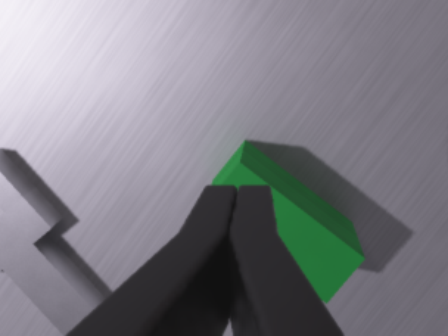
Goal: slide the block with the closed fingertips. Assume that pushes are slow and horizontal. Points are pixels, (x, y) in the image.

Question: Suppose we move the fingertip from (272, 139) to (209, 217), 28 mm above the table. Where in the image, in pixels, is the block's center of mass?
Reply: (283, 216)

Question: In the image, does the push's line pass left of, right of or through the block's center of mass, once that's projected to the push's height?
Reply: Left of it

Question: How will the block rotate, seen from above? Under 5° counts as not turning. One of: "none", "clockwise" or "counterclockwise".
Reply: counterclockwise
